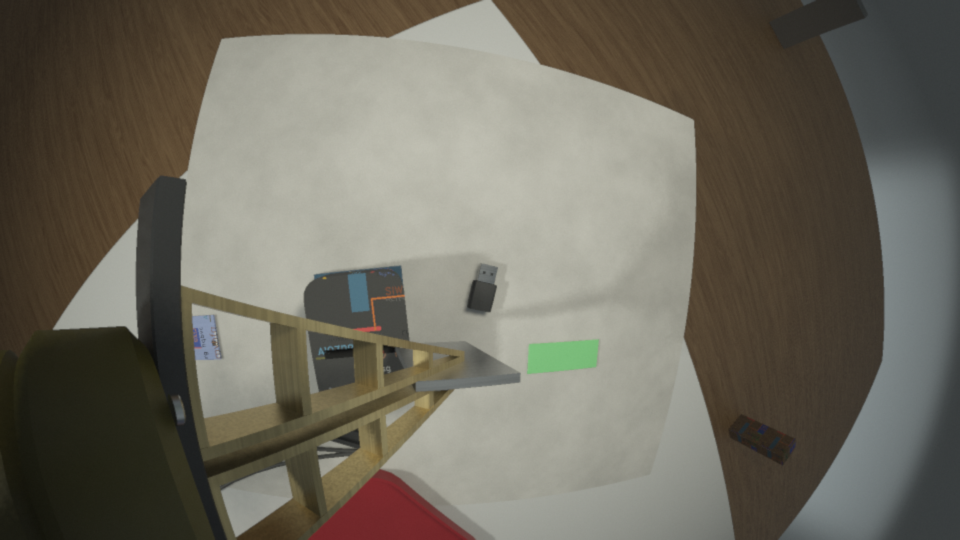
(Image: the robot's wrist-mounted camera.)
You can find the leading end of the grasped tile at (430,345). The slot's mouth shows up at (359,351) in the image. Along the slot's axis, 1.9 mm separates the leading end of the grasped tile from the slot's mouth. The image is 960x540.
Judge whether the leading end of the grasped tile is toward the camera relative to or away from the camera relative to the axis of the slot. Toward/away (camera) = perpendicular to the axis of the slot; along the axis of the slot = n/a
toward
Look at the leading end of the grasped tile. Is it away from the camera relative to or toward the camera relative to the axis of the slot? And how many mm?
toward, 2.6 mm
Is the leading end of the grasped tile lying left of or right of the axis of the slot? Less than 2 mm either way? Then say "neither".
right
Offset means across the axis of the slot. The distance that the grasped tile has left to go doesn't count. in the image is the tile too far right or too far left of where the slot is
too far right
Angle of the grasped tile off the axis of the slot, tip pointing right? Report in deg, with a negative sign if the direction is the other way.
-5
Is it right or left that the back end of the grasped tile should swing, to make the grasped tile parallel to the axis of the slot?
left
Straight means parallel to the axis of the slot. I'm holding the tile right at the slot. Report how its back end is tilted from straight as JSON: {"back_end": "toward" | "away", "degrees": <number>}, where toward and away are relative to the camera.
{"back_end": "toward", "degrees": 4}
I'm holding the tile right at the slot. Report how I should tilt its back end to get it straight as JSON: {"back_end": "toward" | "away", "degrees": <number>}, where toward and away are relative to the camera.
{"back_end": "away", "degrees": 4}
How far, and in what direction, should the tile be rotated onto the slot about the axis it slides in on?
6 degrees counterclockwise
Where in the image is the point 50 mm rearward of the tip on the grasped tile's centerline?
(453,367)
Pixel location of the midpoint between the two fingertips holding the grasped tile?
(460,364)
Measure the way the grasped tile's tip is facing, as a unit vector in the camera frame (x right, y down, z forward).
[-0.29, 0.00, 0.96]
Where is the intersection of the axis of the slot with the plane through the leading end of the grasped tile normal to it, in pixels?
(359,352)
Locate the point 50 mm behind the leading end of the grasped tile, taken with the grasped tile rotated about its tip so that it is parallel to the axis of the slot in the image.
(444,377)
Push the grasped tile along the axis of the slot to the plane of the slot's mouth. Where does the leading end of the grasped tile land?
(430,344)
